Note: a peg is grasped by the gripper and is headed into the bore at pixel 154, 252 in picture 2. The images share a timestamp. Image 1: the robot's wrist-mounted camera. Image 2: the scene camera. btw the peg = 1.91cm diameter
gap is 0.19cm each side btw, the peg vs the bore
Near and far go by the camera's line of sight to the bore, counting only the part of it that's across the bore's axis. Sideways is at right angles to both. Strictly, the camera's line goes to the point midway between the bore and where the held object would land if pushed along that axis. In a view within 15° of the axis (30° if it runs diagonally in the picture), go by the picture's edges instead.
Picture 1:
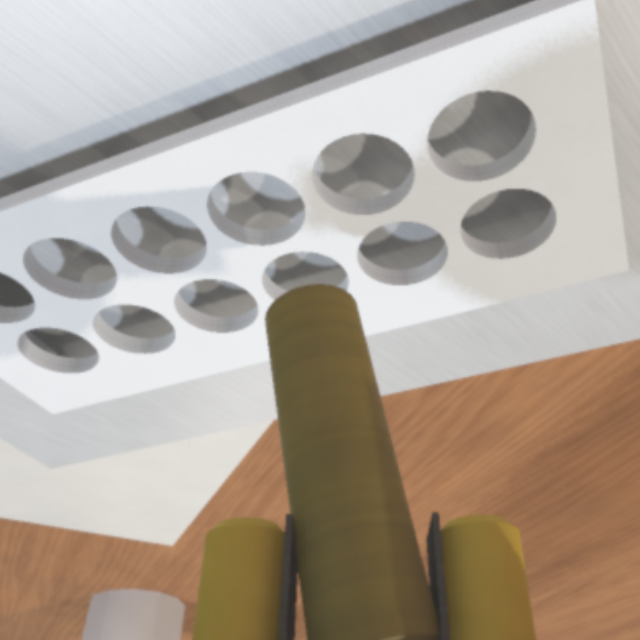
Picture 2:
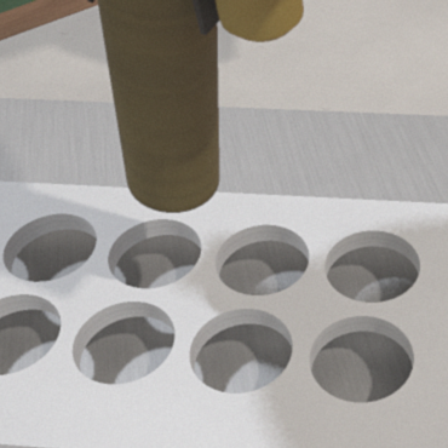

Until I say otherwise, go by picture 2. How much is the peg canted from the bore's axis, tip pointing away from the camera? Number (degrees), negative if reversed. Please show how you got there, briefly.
If it were straight, the peg would be seen about 49° from end-on
It's seen about 41° from end-on
Its rear end leans 49 - 41 = 8° closer to the camera, so its tip points farther from the camera
Answer: 8
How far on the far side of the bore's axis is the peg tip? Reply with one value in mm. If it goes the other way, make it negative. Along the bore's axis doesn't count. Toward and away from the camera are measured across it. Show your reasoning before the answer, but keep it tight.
Picture 2: tip at [173, 181], bore at [154, 252]
Picture 1: tip at [310, 311], bore at [256, 210]
Let g be the gap along the axis, d the offset away from picture 2's camera, and s the offset to the right in picture 2
s ≈ 8.7 mm
In picture 2 it looks 13.1 mm out along the axis: 0.7 g + 0.71 d - 0.02 s = 13.1
In picture 1 it looks 18.4 mm out along the axis: 0.67 g - 0.36 d - 0.65 s = 18.4
Solving: g = 30.0 mm, d = -10.9 mm
Answer: -10.9
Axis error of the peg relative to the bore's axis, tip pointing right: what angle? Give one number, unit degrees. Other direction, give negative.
-7
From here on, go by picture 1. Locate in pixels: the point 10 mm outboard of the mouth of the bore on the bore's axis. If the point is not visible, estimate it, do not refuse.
[252, 240]
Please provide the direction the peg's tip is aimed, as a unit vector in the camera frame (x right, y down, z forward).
[-0.20, -0.75, 0.63]
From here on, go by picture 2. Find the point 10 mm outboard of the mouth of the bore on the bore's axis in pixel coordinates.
[145, 224]
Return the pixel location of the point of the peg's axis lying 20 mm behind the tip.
[167, 111]
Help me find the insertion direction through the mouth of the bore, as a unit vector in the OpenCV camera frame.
[0.03, 0.63, 0.77]
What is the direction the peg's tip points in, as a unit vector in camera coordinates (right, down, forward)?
[-0.13, 0.55, 0.83]
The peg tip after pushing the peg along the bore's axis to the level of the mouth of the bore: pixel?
[199, 273]
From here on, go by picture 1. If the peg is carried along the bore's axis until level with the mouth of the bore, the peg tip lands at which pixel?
[316, 213]
